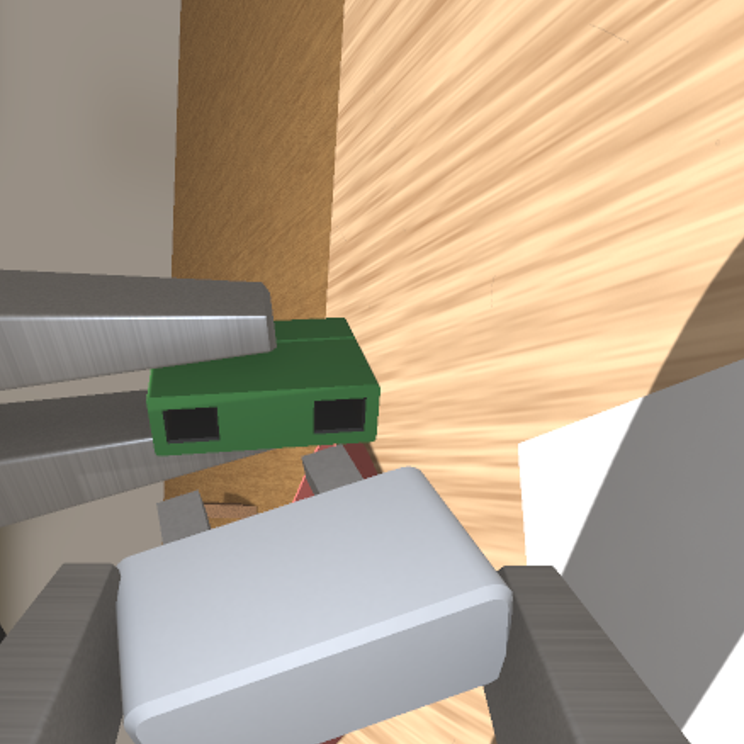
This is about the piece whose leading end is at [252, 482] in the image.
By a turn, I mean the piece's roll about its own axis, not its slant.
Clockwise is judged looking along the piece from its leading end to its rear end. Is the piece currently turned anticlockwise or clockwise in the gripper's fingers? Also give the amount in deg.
clockwise, 11°
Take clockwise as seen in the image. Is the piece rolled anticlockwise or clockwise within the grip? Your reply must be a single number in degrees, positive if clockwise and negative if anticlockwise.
-11
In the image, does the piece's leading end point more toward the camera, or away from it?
away
